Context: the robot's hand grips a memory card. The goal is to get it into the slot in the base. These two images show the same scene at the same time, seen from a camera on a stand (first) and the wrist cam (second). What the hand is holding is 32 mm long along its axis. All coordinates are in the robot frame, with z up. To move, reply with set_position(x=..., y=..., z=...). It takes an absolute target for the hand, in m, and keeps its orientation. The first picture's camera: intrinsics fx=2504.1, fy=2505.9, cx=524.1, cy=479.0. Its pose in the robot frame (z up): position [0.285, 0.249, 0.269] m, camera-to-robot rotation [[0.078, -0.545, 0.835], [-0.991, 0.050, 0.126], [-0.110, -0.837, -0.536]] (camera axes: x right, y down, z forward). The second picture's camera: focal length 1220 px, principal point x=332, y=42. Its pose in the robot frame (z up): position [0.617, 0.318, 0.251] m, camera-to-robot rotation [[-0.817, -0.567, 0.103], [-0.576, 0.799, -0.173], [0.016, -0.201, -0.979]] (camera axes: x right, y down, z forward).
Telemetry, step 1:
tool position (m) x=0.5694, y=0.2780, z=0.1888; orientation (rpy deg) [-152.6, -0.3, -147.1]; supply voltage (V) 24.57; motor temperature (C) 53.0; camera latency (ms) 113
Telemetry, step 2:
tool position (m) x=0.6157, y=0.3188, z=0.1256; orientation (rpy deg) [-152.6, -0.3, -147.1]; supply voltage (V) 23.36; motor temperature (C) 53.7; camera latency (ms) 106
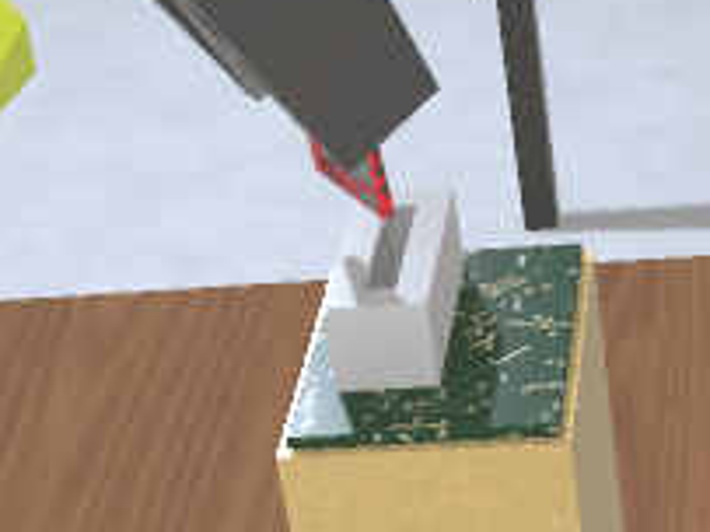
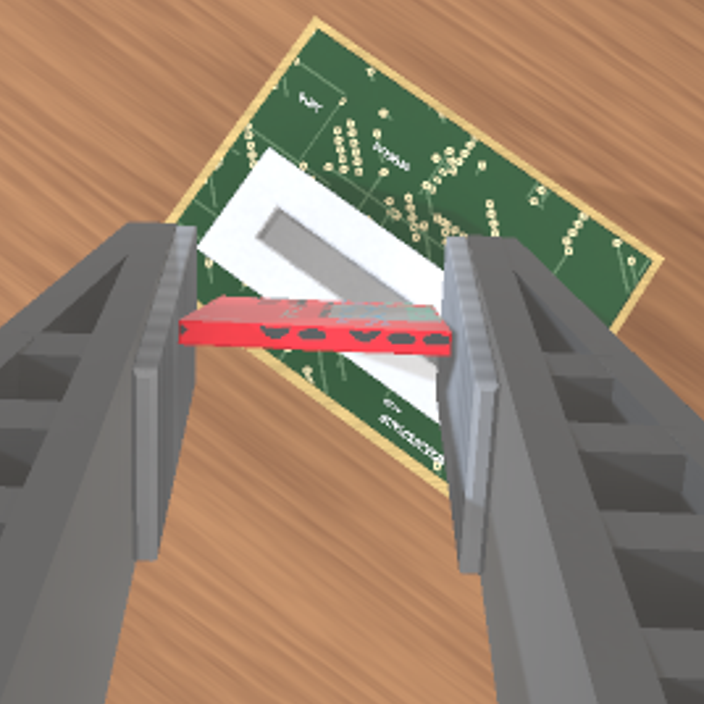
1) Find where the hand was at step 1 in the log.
x=0.5694, y=0.2780, z=0.1888
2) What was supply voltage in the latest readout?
23.36 V
